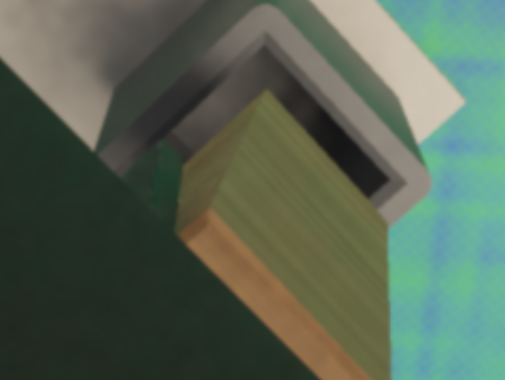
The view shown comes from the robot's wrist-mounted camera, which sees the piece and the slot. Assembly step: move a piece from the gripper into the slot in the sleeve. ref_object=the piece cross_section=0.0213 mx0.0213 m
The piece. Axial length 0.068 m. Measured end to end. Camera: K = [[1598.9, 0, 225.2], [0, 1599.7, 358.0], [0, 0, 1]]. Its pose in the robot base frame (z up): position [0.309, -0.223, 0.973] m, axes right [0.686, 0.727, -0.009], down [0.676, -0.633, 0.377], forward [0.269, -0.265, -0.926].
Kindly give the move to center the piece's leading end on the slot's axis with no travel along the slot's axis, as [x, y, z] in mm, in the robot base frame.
[0.0, -0.2, 0.0]
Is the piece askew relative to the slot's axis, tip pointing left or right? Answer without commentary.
right
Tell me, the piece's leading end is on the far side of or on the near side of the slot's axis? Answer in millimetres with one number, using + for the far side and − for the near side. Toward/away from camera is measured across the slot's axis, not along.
-0.1
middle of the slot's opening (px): (259, 178)
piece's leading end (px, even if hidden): (261, 213)
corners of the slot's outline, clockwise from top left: (127, 174), (264, 46), (391, 182), (254, 303)
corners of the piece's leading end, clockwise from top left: (147, 207), (266, 98), (377, 219), (257, 324)
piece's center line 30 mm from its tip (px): (241, 275)
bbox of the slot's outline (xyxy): [127, 46, 391, 303]
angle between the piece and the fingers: 7°
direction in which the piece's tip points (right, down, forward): [0.09, -0.30, 0.95]
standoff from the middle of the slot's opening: 15.8 mm
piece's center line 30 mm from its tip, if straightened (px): (265, 299)
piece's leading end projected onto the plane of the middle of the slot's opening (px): (260, 177)
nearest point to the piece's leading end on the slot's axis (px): (260, 214)
